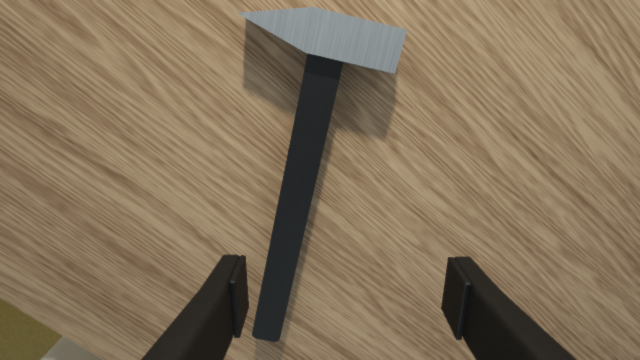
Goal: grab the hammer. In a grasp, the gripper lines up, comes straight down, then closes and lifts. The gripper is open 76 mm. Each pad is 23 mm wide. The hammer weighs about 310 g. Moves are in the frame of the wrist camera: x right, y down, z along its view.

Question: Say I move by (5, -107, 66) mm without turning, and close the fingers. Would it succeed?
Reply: Yes

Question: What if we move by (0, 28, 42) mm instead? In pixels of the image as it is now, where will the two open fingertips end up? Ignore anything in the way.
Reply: (264, 312) and (415, 314)

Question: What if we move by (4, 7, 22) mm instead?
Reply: (265, 282) and (434, 284)

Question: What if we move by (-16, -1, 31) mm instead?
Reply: (227, 259) and (386, 261)

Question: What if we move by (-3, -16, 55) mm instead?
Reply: (262, 223) and (402, 224)

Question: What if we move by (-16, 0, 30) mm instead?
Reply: (226, 263) and (387, 264)

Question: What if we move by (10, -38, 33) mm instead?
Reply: (282, 183) and (440, 184)
